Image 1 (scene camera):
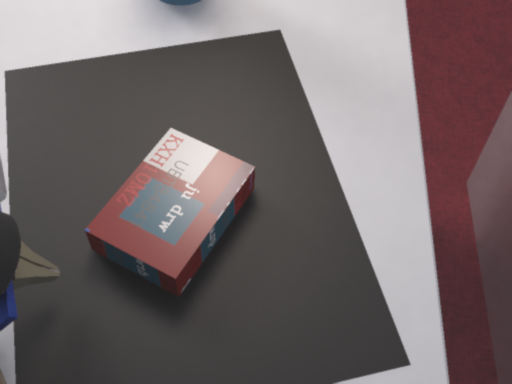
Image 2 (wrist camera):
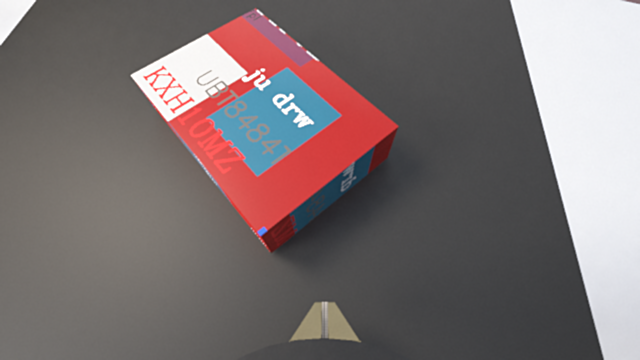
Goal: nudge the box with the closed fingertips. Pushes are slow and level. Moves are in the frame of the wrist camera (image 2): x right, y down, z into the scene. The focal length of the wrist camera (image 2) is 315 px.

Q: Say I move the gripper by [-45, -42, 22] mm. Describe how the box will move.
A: It slides, and turns clockwise by about 20° (seen from above).

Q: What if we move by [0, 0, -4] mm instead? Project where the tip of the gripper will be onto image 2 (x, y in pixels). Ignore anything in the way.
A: [325, 314]

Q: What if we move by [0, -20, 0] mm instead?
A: [326, 255]

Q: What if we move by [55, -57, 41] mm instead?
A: [436, 159]
